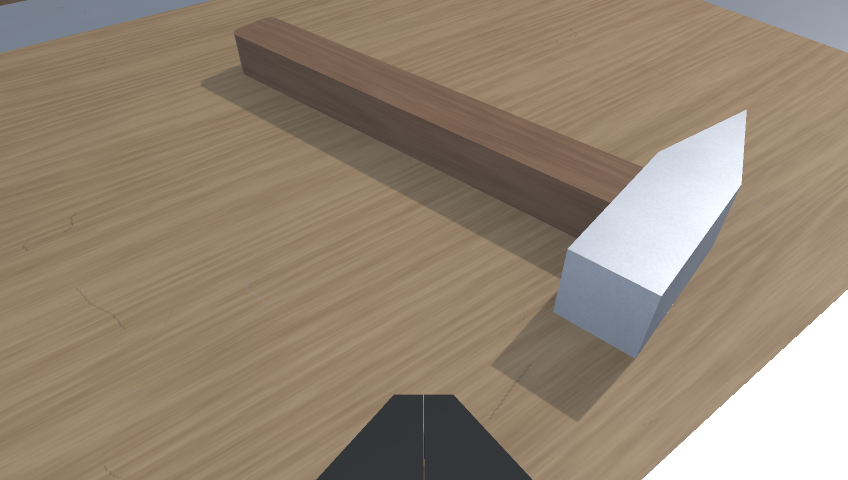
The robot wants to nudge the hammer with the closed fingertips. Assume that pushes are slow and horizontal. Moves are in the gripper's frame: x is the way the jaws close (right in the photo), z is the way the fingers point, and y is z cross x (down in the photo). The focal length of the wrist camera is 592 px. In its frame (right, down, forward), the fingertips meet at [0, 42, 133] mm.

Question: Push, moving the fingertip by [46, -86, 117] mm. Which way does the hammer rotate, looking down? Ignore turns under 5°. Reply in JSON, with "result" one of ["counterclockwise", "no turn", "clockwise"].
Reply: {"result": "clockwise"}
